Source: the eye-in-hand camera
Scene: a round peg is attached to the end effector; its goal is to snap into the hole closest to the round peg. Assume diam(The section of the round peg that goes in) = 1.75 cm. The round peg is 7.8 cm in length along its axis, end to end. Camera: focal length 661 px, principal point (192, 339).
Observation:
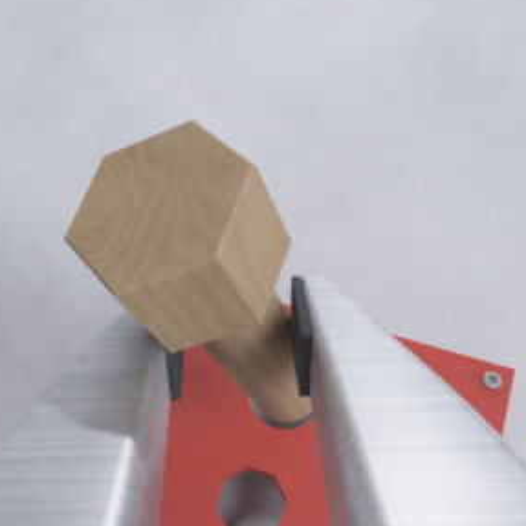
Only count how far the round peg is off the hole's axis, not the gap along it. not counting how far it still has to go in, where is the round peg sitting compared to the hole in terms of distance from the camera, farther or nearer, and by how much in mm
nearer, 3.6 mm
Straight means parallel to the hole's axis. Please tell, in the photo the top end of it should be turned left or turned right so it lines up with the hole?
right
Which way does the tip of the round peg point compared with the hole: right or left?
Right
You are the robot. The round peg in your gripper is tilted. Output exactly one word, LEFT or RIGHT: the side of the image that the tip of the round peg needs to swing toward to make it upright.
LEFT
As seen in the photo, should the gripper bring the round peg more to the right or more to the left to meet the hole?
It should bring it more to the left.
